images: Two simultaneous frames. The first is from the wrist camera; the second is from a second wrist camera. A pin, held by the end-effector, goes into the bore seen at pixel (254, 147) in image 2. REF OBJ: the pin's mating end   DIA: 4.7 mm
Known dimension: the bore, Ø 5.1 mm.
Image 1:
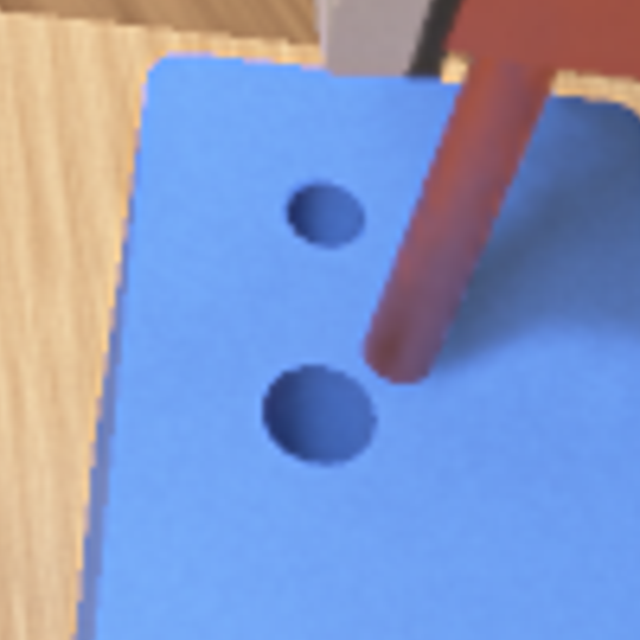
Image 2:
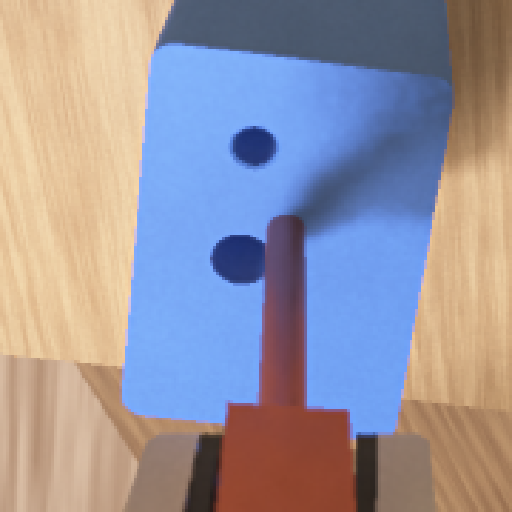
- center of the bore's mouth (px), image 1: x=326, y=211
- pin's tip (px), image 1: x=398, y=353
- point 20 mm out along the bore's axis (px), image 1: x=372, y=26
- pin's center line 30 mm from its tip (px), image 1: x=522, y=44
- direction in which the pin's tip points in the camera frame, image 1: [-0.08, 0.67, 0.74]
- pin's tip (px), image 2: x=286, y=231
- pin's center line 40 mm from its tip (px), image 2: x=280, y=509
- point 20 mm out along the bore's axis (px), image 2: x=231, y=264
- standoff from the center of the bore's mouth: 0.4 mm
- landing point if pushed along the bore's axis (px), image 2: x=286, y=229
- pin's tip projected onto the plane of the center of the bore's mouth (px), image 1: x=397, y=356

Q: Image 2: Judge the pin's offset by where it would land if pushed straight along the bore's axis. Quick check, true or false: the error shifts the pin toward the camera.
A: False

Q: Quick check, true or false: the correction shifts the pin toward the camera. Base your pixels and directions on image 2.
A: True

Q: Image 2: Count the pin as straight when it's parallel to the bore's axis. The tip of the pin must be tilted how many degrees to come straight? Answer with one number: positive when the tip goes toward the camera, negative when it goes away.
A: +4°

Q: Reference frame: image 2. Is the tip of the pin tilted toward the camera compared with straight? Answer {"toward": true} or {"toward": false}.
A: {"toward": false}

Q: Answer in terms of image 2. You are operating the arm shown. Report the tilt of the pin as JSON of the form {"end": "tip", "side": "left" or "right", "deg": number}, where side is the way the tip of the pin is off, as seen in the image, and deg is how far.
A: {"end": "tip", "side": "left", "deg": 4}

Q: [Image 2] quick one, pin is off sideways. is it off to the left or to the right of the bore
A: to the right

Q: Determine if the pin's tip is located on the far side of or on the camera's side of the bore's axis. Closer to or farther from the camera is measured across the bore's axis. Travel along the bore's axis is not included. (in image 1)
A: camera's side
